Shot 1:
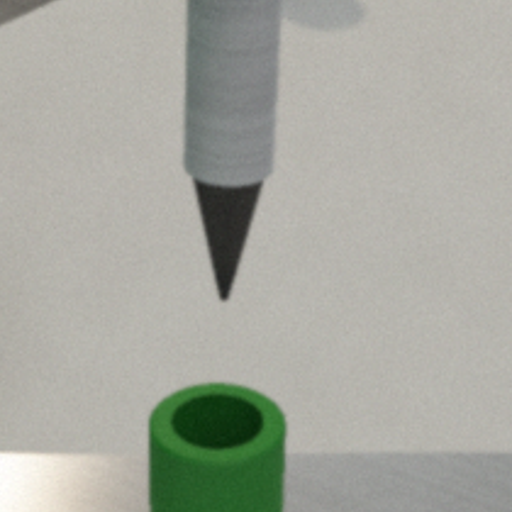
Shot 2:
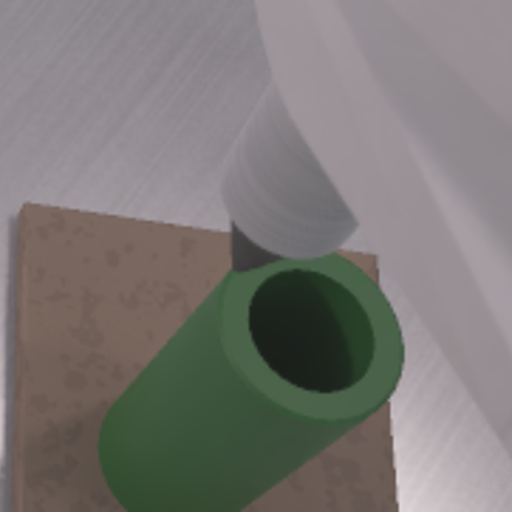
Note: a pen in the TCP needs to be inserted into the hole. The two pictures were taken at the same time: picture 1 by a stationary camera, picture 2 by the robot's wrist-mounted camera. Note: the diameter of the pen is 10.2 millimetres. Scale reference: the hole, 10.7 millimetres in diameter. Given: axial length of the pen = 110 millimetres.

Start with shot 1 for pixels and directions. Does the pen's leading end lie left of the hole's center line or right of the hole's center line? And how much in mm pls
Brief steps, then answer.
Leading end at (224, 298), hole at (217, 421)
Gap along the axis ≈ 11.0 mm
Pushed straight in, it lands at (223, 375)
Its miss has a component of 5.1 px right
Scale that way ≈ 8.52 px/mm
Offset = 5.1 / 8.52 = 0.6 mm
Answer: 0.6 mm right
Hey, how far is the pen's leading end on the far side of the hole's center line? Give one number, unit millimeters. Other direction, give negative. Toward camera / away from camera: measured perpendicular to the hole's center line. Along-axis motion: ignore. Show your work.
Shot 1: leading end at (224, 298), hole at (217, 421)
Shot 2: leading end at (238, 267), hole at (311, 329)
Let g be the gap along the axis, d the offset away from shot 1's camera, and s the offset to the right in shot 1
s ≈ 0.6 mm
In shot 1 it looks 14.2 mm out along the axis: 0.8 g + 0.6 d = 14.2
In shot 2 it looks -0.7 mm out along the axis: 0.4 g - 0.61 d + 0.68 s = -0.7
Solving: g = 11.0 mm, d = 9.0 mm
Answer: 9.0
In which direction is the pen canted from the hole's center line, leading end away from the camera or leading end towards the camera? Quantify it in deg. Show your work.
Leading end at (224, 298)
30 mm back along its center line: (232, 61)
If it were straight, that would be at (226, 65)
The difference has a component of 4.7 px away from the camera
At about 4.11 px/mm, that's 4.7 / 4.11 = 1.1 mm
Its rear end leans asin(1.1 / 30) = 2° that way, so its leading end points towards the camera
Answer: 2° towards
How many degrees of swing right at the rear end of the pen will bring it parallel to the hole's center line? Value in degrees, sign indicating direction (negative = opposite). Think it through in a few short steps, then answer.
Leading end at (224, 298)
30 mm back along its center line: (232, 61)
If it were straight, that would be at (226, 65)
The difference has a component of 5.5 px right
At about 9.25 px/mm, that's 5.5 / 9.25 = 0.6 mm
Its rear end leans asin(0.6 / 30) = 1° that way, so its leading end points left
Answer: -1
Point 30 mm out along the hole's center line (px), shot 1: (219, 196)
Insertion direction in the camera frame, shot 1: [-0.03, 0.84, 0.54]
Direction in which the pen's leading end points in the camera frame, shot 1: [-0.05, 0.86, 0.51]
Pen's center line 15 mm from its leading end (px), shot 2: (281, 204)
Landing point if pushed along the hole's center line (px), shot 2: (205, 304)
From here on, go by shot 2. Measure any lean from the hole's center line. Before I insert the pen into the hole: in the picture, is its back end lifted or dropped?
Lifted
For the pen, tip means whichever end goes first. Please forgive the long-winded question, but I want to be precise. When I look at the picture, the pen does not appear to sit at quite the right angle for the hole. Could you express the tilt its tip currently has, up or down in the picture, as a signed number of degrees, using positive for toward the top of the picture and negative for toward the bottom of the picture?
-2°
